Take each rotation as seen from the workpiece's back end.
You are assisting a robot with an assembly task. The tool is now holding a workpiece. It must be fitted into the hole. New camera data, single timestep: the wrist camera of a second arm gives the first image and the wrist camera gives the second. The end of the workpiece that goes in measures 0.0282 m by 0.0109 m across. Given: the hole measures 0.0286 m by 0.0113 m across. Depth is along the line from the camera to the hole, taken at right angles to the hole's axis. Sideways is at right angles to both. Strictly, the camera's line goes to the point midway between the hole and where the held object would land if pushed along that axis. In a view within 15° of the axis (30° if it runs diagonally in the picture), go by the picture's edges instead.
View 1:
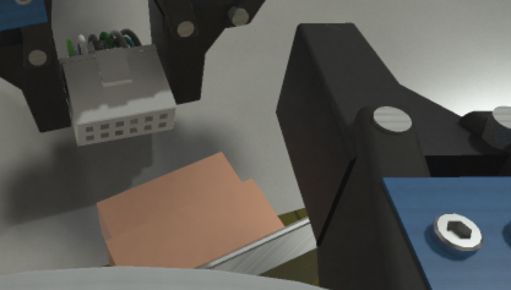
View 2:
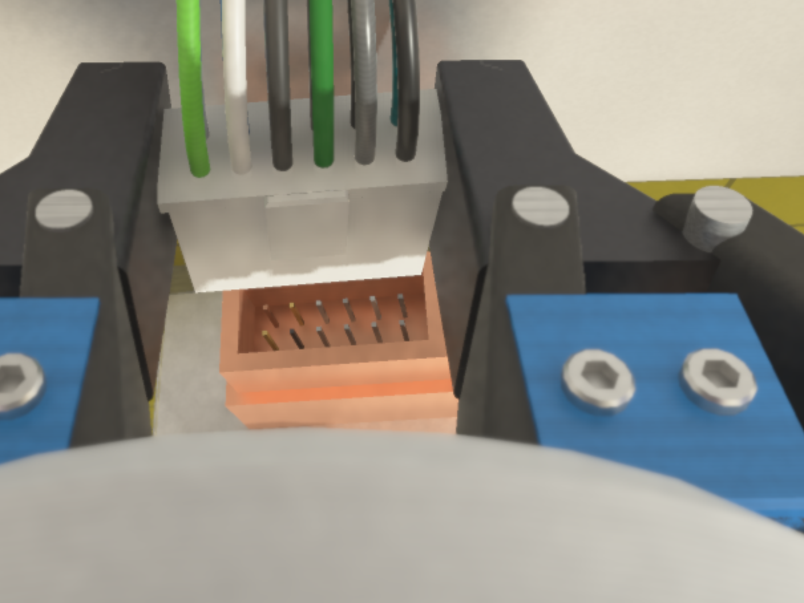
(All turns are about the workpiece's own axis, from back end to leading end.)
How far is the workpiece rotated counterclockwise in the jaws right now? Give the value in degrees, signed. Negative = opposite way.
+4.2
